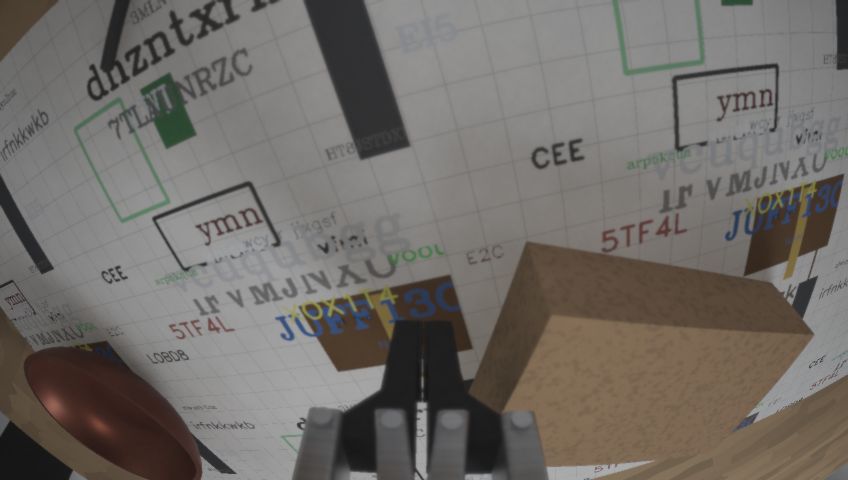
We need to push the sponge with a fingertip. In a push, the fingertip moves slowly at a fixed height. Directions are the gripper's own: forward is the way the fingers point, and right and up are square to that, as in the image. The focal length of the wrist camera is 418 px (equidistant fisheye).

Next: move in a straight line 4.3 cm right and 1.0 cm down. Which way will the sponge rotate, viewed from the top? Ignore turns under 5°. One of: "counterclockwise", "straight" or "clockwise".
straight
